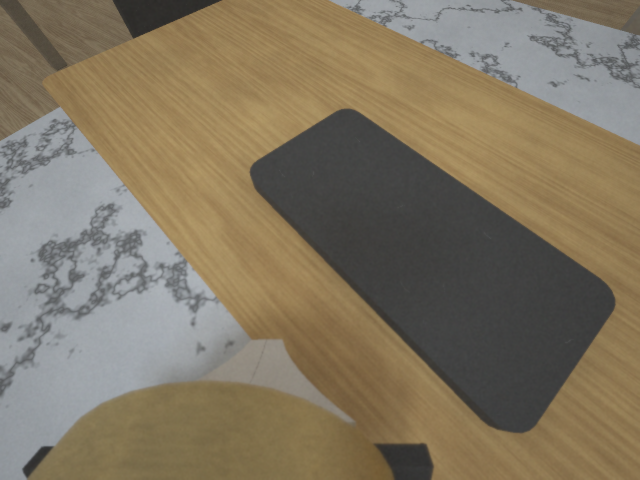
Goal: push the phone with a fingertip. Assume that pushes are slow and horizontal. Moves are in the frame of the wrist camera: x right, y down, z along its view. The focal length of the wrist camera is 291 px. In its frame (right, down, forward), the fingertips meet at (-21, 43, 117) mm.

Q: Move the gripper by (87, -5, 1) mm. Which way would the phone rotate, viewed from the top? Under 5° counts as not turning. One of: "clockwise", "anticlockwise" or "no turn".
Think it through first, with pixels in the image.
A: The push goes from (267, 347) to (483, 333).
In the image, it goes mostly right.
The center of mass is at (405, 228).
The push's line passes below the center of mass.
Pushing right, below the center of mass, turns it counterclockwise.
Answer: anticlockwise
